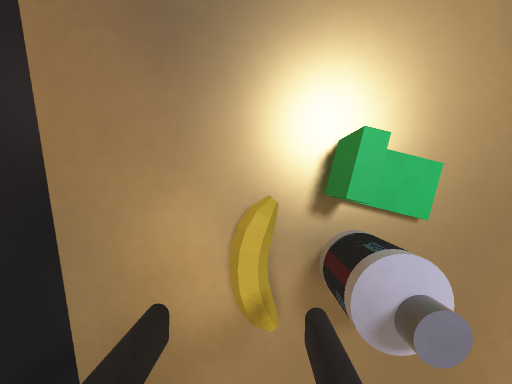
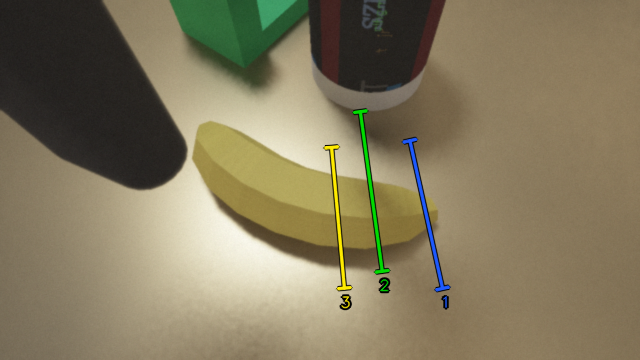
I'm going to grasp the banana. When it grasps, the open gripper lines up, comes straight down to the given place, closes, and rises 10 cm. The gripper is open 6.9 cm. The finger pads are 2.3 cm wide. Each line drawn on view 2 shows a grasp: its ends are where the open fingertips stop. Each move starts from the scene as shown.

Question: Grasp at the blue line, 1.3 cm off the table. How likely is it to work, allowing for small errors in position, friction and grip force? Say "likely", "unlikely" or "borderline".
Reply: unlikely

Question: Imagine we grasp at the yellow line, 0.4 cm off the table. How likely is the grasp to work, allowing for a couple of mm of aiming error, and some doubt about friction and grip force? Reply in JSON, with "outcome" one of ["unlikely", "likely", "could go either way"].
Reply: {"outcome": "likely"}

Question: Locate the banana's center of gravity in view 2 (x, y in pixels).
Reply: [296, 189]
